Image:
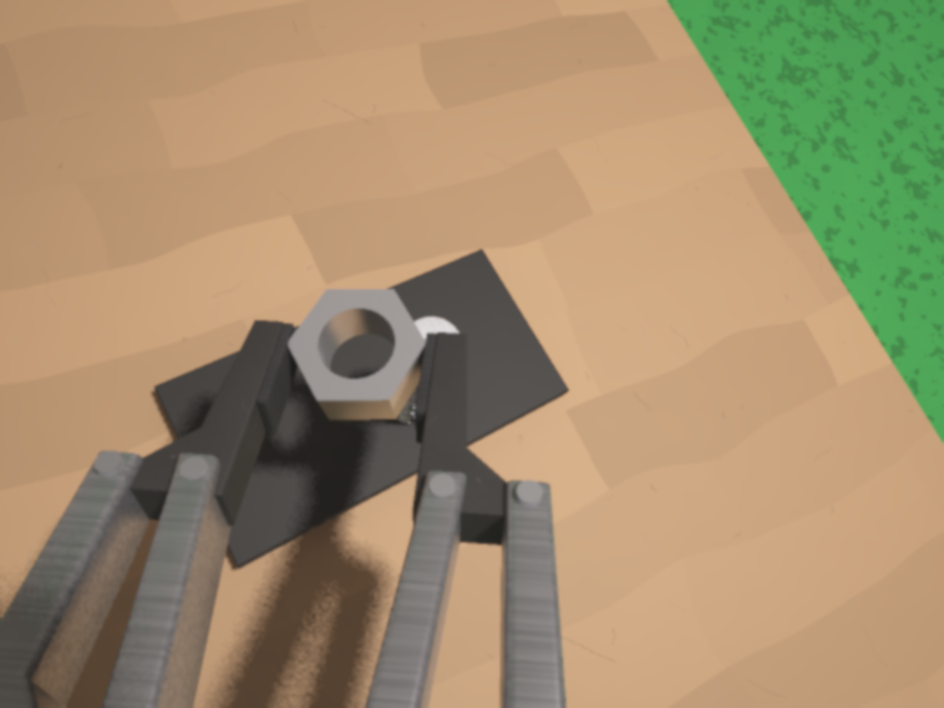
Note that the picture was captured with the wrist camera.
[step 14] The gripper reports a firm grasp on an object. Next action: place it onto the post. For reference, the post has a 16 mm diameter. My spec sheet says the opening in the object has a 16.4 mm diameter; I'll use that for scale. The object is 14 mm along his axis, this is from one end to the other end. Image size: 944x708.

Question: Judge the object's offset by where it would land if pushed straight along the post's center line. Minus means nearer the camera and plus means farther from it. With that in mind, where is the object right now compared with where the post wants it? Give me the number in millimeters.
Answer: -13 mm
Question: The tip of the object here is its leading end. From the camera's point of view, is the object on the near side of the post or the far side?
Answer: The near side.
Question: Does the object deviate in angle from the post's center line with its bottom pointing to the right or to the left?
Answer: Right
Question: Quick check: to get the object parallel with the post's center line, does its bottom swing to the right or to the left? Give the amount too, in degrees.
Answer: 12 deg left
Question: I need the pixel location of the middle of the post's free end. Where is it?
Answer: (433, 343)
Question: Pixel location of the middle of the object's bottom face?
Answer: (365, 366)
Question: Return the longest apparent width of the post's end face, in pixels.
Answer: 59
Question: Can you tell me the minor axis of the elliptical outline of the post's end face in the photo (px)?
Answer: 53
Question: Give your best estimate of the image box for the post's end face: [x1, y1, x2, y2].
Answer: [404, 317, 461, 371]
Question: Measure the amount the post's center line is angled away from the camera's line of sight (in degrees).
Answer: 24
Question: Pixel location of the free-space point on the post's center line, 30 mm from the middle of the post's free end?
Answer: (455, 290)
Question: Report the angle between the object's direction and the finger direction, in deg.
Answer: 69
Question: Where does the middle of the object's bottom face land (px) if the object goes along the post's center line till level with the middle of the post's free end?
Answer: (364, 373)
